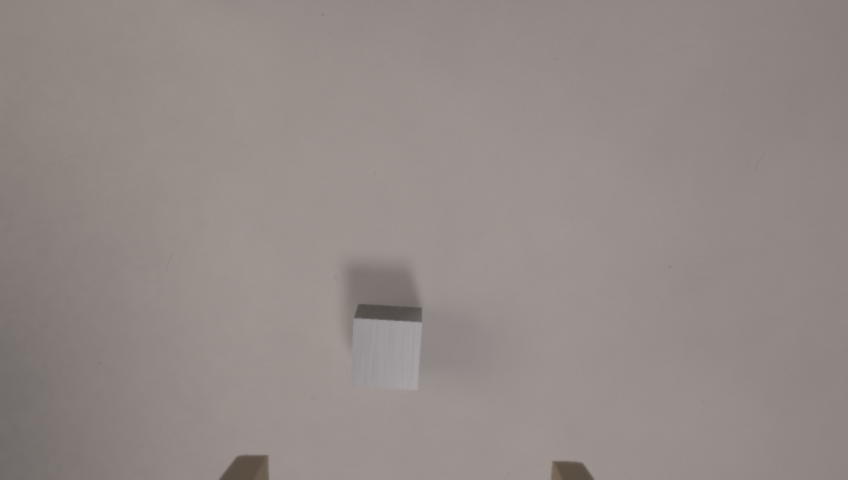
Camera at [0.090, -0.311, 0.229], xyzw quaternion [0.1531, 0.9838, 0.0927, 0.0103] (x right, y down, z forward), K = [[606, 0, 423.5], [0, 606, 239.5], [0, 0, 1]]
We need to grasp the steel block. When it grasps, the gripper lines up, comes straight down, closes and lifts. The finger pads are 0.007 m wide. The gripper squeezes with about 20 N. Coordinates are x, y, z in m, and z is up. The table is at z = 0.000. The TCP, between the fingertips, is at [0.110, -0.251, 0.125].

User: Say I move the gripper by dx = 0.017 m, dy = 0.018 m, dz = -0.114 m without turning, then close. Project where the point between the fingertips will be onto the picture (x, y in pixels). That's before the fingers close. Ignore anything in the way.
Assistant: [385, 355]

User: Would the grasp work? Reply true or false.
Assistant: true

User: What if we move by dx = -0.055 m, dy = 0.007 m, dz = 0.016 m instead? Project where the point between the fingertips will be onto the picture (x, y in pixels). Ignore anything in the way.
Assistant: [751, 468]

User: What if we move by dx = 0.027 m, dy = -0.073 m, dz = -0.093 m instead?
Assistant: [263, 133]

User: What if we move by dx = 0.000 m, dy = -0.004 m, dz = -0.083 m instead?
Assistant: [410, 316]
